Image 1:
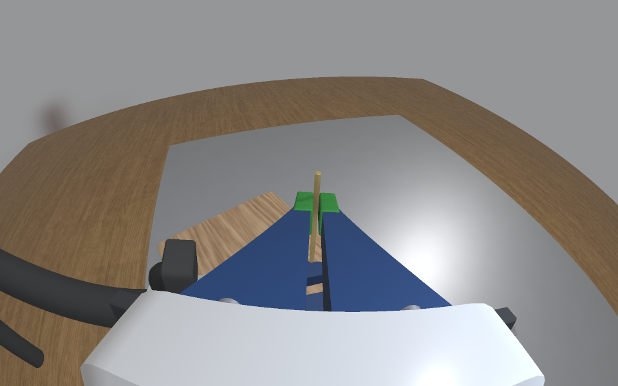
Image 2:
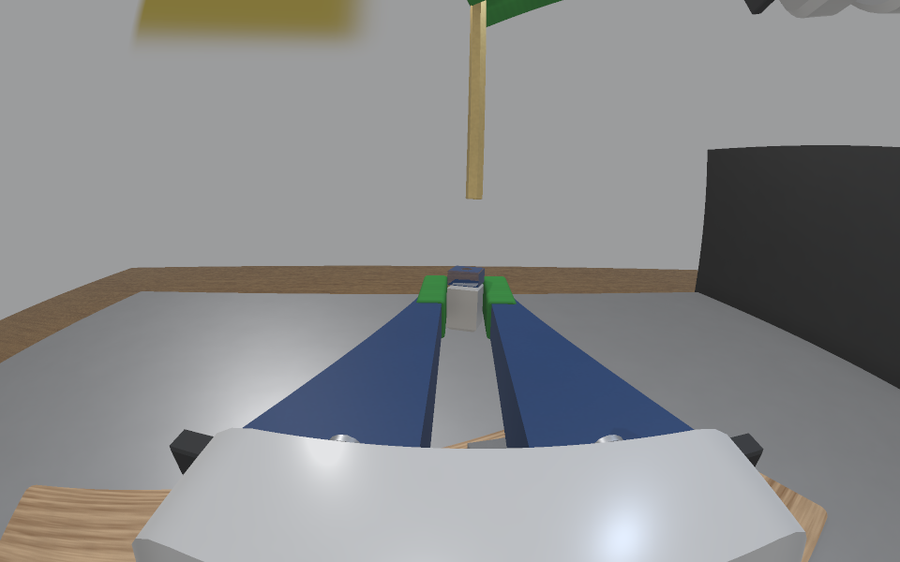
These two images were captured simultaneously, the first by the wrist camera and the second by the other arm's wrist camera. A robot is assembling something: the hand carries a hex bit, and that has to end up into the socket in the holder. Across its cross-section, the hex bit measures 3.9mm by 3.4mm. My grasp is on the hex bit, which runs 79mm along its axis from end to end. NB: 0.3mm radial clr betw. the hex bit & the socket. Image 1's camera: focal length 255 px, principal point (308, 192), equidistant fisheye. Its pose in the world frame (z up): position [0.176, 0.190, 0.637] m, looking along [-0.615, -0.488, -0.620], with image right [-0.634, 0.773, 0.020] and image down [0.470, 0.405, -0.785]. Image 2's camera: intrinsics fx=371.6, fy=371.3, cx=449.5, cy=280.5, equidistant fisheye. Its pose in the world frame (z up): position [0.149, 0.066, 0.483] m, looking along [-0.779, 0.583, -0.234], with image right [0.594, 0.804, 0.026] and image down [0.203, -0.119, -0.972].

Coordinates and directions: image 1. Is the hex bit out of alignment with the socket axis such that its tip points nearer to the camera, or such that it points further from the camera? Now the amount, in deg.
0°

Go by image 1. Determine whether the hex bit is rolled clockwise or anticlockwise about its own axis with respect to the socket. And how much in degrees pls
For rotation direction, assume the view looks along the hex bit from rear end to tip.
Unclear from this view: probably between 39° clockwise and 8° anticlockwise. A closer look or another angle would help.

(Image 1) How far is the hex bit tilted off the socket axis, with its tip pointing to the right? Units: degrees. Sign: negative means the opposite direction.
0

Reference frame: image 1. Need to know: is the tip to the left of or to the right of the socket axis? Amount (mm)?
left, 49.8 mm

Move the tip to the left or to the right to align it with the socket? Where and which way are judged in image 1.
right

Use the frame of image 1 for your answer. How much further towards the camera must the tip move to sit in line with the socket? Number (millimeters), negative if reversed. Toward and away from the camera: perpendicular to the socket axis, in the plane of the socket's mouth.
-27.3

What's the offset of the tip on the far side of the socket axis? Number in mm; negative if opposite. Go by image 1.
-27.3
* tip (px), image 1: (311, 261)
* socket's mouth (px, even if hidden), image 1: (372, 267)
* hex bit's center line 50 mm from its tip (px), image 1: (315, 212)
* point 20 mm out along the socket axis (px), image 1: (378, 253)
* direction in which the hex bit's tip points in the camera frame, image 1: [-0.04, 0.79, 0.62]
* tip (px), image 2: (473, 199)
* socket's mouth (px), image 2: (466, 268)
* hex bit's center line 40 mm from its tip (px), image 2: (477, 36)
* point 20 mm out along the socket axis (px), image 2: (468, 217)
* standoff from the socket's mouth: 26.8 mm
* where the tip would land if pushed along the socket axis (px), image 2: (469, 312)
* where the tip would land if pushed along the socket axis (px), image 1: (310, 279)

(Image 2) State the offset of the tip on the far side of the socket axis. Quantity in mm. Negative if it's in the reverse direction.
-56.8

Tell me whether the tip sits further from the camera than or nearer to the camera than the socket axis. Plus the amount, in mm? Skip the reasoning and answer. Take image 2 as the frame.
nearer, 56.8 mm

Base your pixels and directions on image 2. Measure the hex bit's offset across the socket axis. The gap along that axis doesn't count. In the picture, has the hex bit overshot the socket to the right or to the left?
It has overshot to the right.

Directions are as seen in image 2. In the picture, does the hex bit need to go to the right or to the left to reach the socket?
It needs to go to the left.
